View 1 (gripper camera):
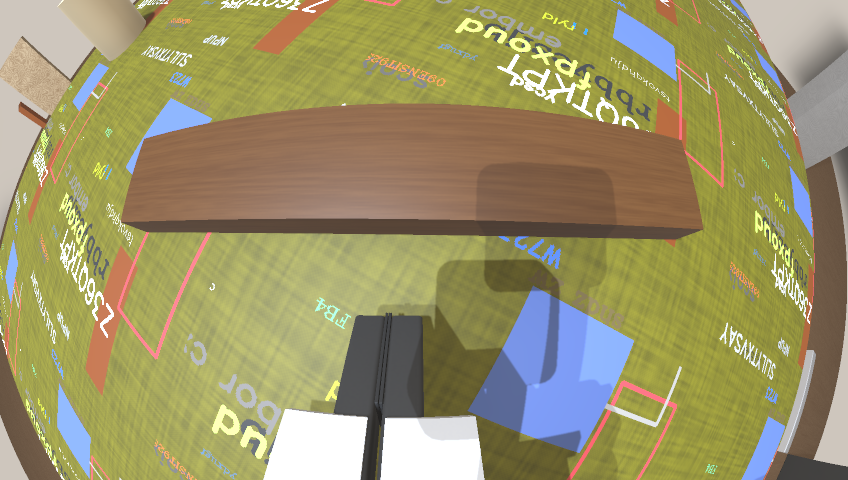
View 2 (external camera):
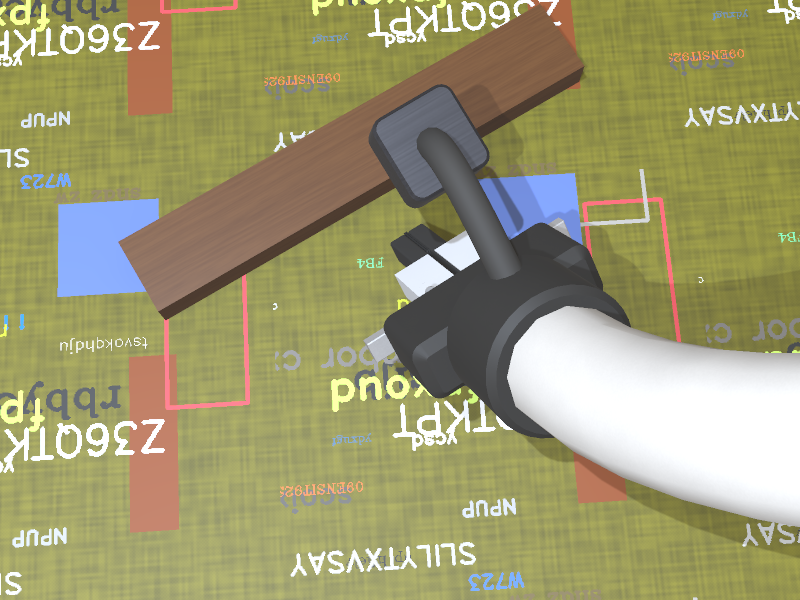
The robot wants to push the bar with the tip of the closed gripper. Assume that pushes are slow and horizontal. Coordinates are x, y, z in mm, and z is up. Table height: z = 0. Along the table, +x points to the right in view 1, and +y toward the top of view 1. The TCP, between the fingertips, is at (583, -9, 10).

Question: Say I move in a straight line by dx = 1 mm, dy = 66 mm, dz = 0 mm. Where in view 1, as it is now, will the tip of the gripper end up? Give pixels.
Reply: (397, 140)

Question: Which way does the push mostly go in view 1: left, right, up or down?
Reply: up

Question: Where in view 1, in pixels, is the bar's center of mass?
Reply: (395, 168)

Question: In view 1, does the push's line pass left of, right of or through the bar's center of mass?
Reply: Through it

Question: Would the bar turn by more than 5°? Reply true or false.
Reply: false

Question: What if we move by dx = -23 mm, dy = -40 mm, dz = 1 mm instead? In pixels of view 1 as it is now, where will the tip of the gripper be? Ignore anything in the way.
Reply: (324, 440)
